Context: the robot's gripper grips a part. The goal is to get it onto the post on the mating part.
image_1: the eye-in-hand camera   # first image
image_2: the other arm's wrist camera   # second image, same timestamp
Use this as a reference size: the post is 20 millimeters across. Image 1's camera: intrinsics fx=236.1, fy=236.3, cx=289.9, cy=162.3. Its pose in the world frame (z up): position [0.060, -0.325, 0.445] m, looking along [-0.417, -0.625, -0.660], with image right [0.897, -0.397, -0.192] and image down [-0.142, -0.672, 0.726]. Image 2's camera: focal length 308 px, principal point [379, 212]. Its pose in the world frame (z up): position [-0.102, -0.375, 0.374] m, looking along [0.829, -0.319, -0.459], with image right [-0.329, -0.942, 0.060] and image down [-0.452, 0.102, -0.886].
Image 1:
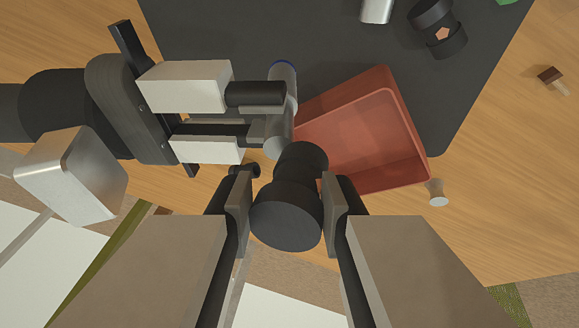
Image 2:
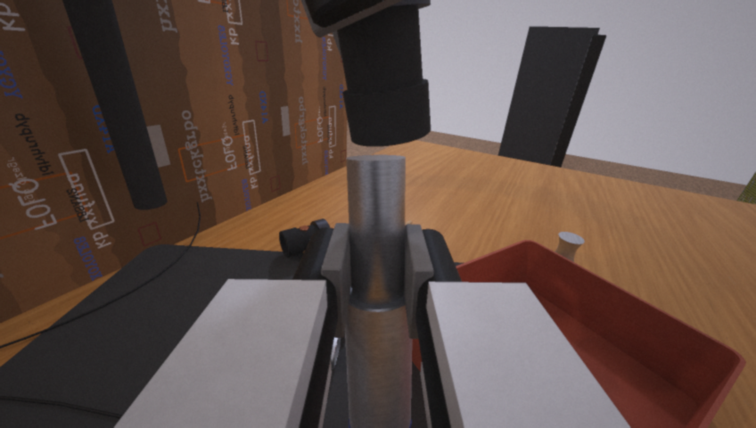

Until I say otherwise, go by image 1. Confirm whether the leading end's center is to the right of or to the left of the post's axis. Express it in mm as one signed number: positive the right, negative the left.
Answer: +15.6

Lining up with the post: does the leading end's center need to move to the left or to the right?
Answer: Left

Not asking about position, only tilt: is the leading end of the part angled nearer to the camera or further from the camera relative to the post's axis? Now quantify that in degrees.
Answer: 6° further

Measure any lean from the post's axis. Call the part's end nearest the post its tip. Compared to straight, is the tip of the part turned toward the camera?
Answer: No

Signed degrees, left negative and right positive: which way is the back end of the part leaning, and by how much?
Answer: -14°

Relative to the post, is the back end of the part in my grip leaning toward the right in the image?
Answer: No

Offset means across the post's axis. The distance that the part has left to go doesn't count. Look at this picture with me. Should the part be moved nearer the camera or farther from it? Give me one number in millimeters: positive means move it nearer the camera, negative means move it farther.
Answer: +4.7 mm

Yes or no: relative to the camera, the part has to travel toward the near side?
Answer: Yes
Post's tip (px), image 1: [278, 148]
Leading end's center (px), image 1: [304, 161]
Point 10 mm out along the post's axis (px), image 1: [278, 159]
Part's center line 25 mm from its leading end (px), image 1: [295, 189]
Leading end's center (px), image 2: [390, 134]
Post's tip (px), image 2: [375, 157]
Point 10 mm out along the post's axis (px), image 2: [375, 126]
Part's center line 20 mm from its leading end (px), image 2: [383, 77]
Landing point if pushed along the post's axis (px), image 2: [390, 153]
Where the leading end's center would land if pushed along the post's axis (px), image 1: [303, 154]

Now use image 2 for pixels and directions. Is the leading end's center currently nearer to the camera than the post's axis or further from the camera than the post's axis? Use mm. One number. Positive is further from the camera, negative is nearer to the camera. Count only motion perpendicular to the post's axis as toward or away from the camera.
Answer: +15.4

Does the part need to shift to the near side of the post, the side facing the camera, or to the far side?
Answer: near

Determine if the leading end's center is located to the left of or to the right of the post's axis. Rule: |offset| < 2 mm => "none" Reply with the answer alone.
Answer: Right
